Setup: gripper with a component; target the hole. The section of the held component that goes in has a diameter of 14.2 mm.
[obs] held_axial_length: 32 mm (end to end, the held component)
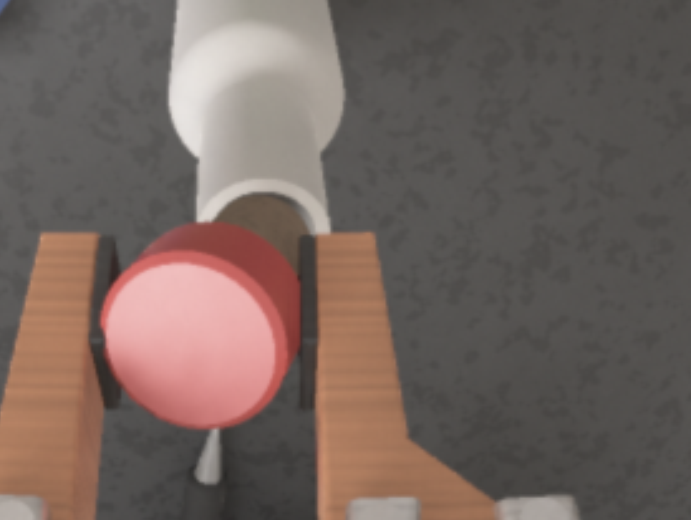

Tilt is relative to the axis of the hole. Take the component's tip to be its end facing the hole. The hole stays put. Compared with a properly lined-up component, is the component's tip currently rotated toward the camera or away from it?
The tip is rotated 15° away from the camera.
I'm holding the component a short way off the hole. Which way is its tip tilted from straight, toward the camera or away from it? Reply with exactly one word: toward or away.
away
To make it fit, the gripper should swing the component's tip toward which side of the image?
Left
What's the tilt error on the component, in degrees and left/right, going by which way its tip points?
14° right
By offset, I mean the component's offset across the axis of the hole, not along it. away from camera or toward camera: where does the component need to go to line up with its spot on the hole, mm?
away from camera, 10 mm
